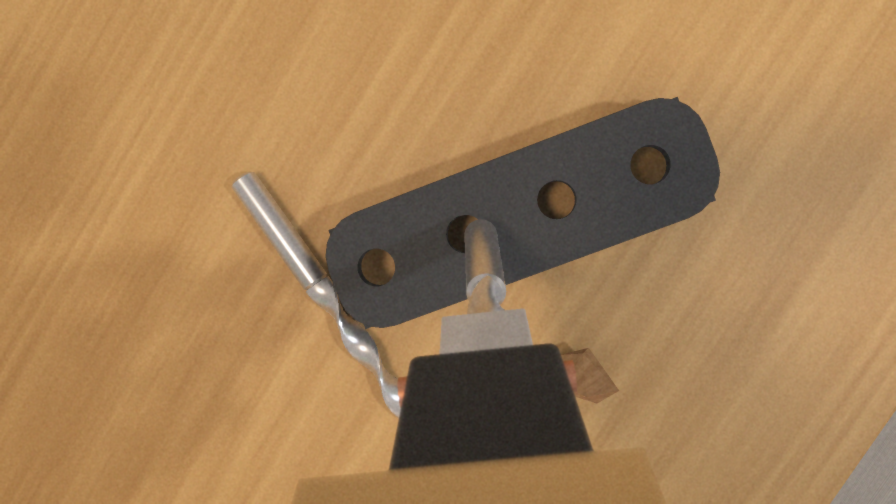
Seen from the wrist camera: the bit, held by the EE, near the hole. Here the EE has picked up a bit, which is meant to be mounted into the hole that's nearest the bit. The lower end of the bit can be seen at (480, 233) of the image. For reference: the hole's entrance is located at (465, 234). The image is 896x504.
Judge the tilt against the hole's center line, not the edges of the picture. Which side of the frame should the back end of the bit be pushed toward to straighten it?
Left
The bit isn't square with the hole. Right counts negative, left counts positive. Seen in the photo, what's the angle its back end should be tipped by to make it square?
3.9°
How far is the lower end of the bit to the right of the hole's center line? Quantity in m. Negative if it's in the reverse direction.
0.006
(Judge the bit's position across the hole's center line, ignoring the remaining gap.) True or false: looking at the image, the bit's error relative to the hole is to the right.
True
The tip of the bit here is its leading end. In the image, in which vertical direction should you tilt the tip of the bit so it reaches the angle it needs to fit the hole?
Down
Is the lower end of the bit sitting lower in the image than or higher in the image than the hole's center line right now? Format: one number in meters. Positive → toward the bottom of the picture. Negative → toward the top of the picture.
0.000
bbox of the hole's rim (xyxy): [446, 214, 484, 253]
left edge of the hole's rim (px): (446, 234)
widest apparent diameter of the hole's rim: 38 px
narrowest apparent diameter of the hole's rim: 38 px
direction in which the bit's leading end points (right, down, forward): [0.01, -0.34, 0.94]
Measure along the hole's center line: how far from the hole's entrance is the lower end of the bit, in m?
Hard to tell when looking along the axis: probably 0.000 to 0.015 m. A look from the side would help.
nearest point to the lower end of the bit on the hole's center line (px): (463, 234)
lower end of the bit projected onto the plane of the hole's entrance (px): (481, 233)
